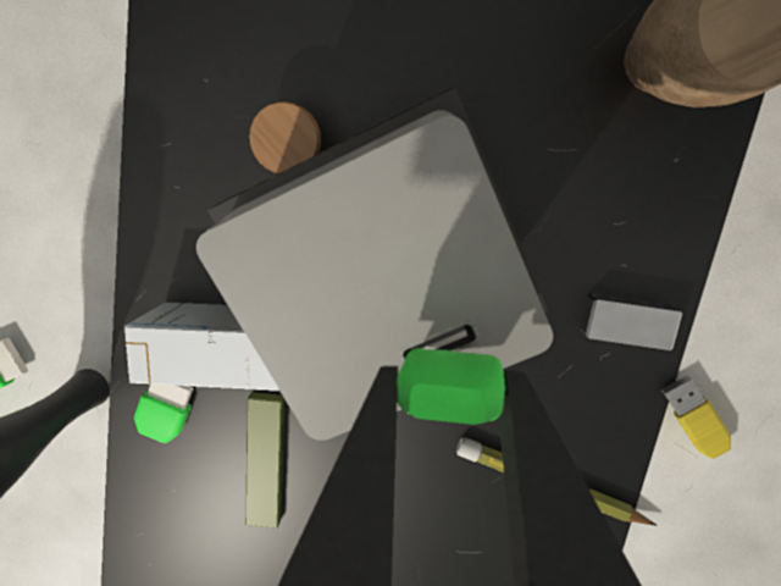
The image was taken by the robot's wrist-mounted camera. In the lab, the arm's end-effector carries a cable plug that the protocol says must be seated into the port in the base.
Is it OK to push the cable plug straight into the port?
Not yet. Tilt the cable plug's tail end 6 deg right and 11 deg away from the camera, pivoting on its tip. Roll it 27 deg counterclockwise, as seen from its tail end. Shift the cable plug 0.32 cm left and 0.28 cm toward the camera. Then guide it straight in.
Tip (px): (455, 360)
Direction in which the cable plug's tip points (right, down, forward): [0.16, -0.18, 0.97]
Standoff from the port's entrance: 0.32 cm
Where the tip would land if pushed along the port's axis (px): (454, 354)
